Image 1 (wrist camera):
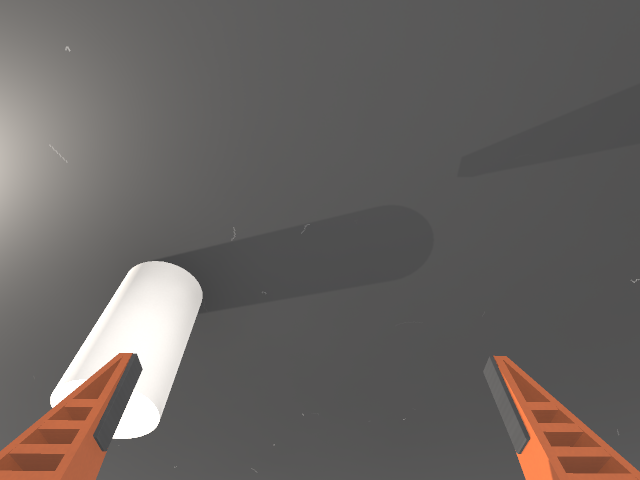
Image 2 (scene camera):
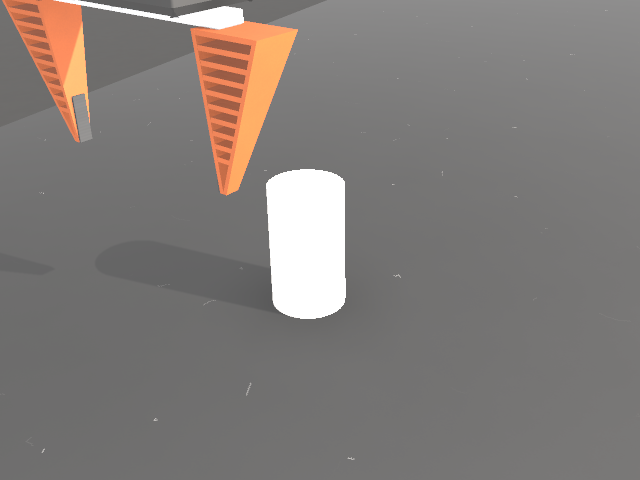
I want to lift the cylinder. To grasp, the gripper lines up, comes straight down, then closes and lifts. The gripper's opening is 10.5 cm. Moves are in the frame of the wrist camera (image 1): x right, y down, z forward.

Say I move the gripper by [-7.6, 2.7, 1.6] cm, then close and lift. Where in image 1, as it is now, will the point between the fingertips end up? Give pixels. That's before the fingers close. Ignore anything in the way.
[94, 426]

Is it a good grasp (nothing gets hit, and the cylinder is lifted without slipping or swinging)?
No.
